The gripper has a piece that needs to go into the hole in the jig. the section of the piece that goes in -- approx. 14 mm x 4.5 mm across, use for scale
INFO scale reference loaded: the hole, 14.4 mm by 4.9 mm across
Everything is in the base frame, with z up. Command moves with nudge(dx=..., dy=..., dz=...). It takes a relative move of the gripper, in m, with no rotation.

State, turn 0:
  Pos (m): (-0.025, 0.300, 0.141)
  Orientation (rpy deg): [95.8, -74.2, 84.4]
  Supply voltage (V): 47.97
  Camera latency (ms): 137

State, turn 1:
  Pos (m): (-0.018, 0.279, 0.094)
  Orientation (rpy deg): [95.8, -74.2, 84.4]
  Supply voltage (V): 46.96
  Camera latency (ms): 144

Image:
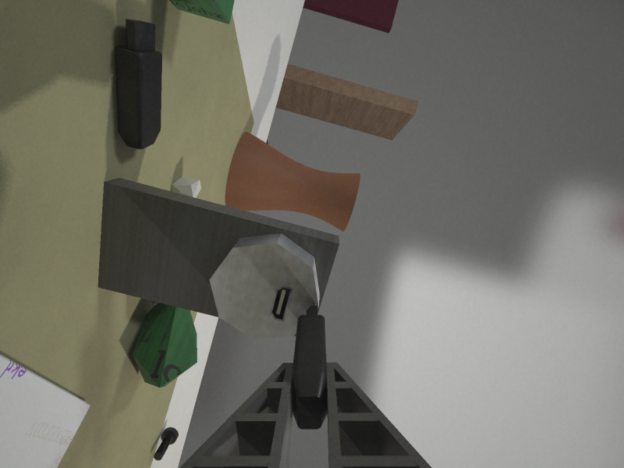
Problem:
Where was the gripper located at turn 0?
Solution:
(-0.025, 0.300, 0.141)
